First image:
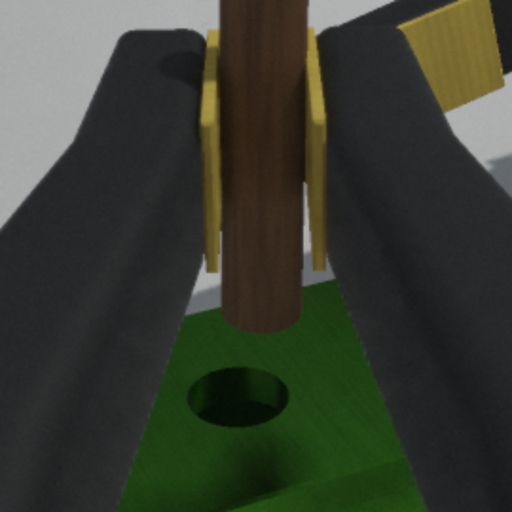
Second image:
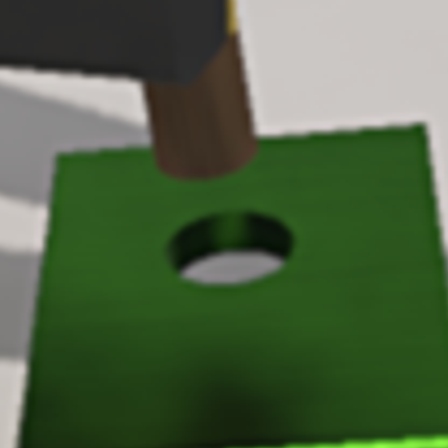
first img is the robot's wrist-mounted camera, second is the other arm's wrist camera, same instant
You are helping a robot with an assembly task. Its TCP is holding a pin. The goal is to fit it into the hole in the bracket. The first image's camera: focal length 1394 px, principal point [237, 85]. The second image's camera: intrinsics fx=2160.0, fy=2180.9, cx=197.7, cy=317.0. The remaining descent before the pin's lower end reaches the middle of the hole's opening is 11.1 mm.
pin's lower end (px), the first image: [261, 309]
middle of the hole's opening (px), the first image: [238, 396]
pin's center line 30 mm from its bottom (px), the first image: [263, 61]
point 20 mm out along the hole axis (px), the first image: [233, 240]
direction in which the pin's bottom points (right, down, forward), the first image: [0.00, 0.90, 0.43]
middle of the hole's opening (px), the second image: [229, 246]
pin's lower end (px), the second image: [206, 152]
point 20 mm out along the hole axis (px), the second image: [206, 42]
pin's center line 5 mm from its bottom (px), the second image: [197, 101]
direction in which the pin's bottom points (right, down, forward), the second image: [0.16, 0.81, 0.56]
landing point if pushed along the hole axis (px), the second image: [219, 264]
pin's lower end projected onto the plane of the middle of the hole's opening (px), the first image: [263, 394]

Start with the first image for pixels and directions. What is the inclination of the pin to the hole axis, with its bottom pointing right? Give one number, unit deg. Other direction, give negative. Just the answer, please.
-1

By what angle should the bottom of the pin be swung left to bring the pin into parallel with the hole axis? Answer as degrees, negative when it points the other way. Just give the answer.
-1

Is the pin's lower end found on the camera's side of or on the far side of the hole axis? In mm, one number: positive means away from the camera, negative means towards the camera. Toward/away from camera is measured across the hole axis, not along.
0.3

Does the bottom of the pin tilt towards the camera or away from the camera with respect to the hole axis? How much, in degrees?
away, 3°
